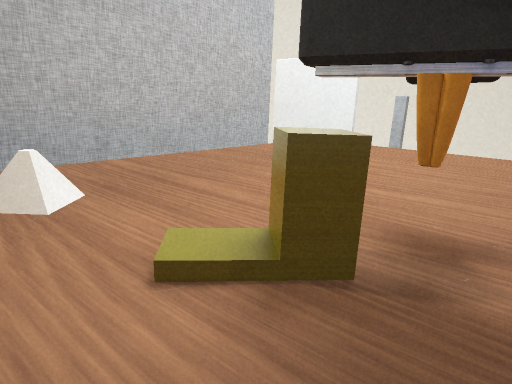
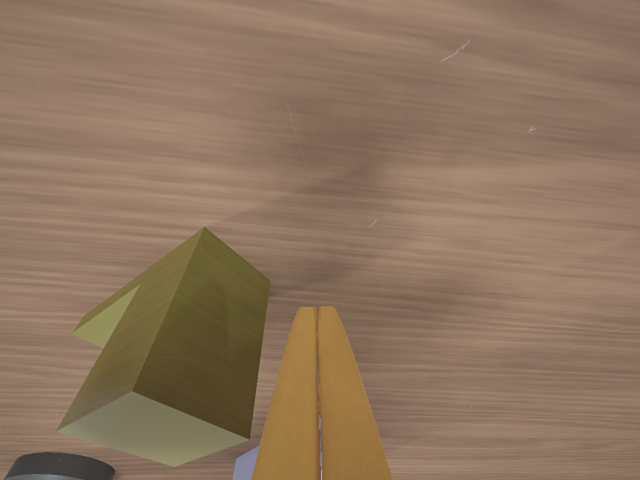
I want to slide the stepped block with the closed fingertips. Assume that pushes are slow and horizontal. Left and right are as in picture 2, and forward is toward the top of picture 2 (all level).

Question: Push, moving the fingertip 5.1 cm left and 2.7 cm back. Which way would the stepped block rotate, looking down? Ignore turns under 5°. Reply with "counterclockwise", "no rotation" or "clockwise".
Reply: counterclockwise

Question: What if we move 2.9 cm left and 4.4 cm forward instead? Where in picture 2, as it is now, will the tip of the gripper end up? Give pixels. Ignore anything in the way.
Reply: [168, 177]

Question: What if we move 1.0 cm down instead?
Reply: [316, 287]

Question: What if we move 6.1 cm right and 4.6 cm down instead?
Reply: [463, 219]
